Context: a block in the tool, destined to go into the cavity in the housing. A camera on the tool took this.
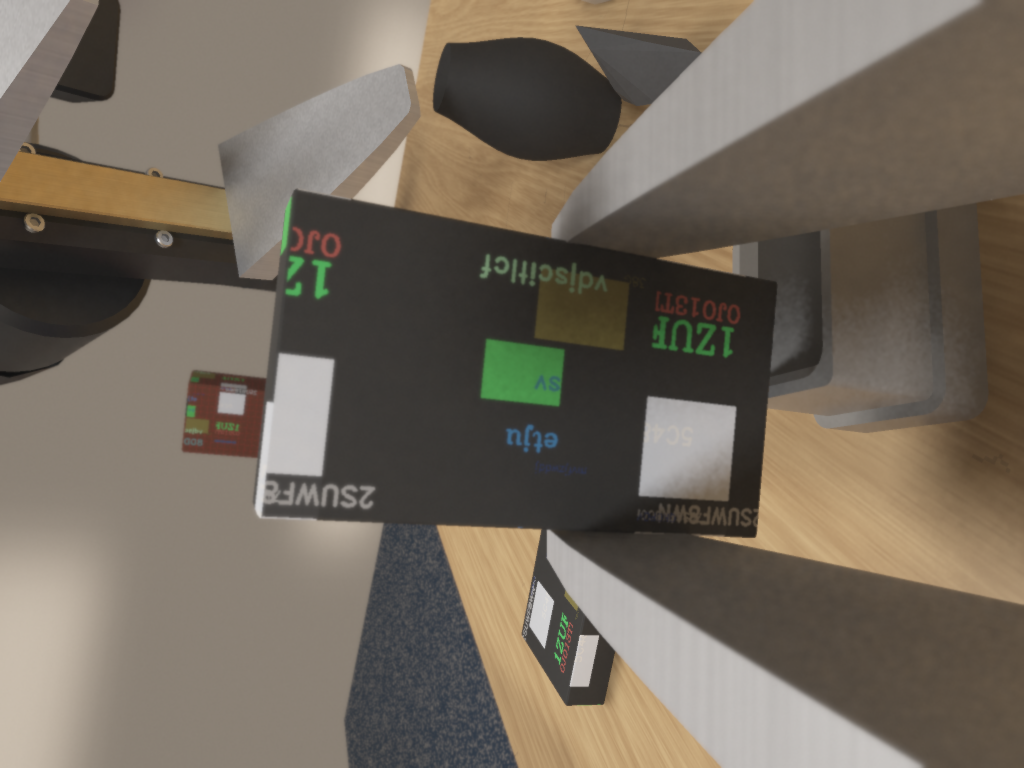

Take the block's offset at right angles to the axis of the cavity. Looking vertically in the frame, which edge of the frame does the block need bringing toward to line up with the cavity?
The top edge
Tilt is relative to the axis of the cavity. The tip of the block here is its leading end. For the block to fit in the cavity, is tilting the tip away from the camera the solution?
No
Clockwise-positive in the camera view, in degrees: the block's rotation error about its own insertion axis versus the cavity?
9°
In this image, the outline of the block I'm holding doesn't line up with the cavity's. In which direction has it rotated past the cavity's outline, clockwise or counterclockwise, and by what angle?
Clockwise, 9°.
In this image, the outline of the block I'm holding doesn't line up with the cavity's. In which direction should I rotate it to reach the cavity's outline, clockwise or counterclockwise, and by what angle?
Counterclockwise, 9°.
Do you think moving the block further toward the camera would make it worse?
Yes
